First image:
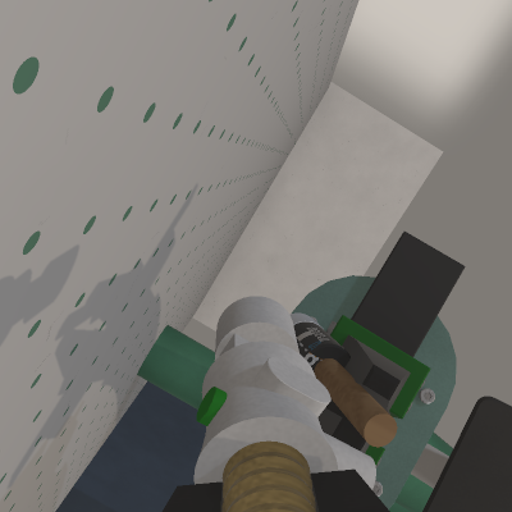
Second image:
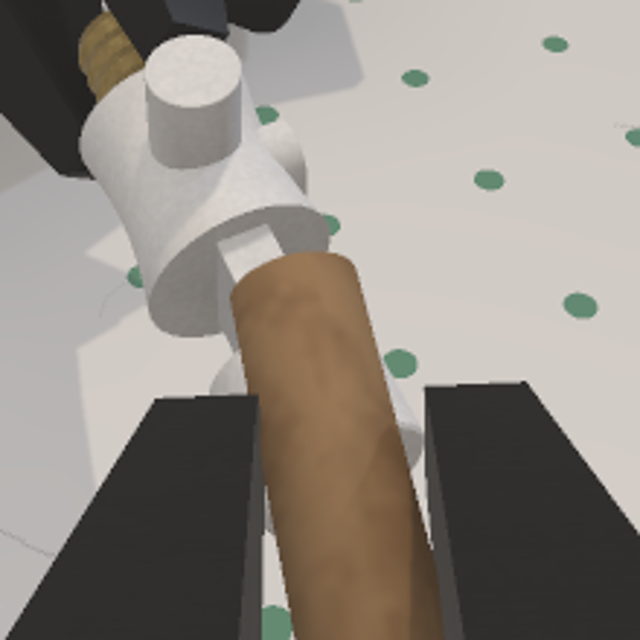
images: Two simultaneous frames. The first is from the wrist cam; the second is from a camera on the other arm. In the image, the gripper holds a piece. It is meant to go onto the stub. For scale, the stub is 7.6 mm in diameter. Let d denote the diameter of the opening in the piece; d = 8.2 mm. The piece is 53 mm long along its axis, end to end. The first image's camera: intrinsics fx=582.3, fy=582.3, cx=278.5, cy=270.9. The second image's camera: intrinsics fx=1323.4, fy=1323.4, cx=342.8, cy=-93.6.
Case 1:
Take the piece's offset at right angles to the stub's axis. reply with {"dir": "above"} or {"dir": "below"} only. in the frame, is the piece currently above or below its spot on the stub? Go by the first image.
{"dir": "above"}

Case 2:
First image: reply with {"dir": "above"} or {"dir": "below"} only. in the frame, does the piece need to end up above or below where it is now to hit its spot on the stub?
{"dir": "below"}

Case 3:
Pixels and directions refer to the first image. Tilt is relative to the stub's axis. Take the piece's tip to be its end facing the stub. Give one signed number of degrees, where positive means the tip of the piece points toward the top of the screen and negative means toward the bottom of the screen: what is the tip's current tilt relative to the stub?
8.9

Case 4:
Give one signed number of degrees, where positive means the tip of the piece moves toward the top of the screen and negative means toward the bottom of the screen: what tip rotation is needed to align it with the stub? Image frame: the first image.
-8.9

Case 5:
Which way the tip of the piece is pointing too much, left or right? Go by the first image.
It points too much to the right.

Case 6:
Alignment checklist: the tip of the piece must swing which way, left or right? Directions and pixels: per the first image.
left

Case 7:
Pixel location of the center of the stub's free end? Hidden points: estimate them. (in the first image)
(380, 430)

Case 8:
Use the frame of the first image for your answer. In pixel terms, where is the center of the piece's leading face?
(255, 330)

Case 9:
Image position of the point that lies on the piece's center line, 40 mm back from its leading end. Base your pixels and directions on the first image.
(266, 475)

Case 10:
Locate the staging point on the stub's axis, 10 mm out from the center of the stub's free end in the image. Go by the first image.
(401, 454)

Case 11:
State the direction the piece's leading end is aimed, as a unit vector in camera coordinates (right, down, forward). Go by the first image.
[-0.07, -0.35, 0.93]

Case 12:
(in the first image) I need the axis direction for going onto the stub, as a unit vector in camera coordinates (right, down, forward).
[-0.25, -0.20, 0.95]

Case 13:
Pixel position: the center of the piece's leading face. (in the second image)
(347, 483)

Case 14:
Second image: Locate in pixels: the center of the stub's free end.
(294, 286)

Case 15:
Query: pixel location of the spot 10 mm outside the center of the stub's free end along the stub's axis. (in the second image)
(262, 146)

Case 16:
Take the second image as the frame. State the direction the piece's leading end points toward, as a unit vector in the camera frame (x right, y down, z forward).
[0.44, 0.61, -0.66]

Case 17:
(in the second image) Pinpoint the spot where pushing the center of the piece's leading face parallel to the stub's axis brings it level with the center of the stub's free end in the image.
(352, 506)

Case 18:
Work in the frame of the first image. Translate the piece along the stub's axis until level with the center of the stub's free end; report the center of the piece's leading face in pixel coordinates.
(253, 328)

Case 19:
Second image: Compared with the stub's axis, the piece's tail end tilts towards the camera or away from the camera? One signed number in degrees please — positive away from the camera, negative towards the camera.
+1.7

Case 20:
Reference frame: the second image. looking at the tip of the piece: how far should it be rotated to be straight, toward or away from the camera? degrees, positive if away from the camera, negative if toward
+1.7°
